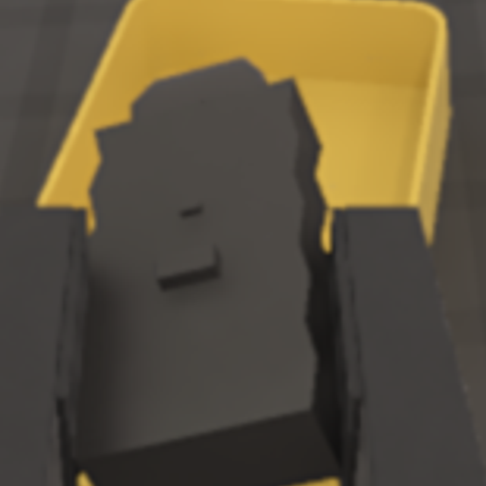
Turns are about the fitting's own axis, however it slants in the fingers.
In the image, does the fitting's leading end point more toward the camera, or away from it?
away
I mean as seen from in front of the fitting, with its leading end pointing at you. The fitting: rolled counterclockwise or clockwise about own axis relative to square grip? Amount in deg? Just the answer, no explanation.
19 deg clockwise
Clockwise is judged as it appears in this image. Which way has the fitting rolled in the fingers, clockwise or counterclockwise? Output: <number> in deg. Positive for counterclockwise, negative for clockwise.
19
